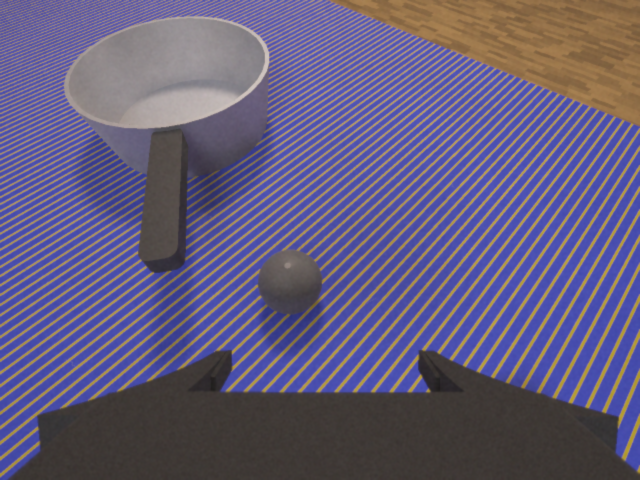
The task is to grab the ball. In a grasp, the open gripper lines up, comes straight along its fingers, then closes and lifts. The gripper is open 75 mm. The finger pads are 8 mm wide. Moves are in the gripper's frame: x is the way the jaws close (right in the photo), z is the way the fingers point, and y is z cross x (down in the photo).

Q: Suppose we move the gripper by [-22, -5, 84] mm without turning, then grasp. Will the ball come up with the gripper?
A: Yes
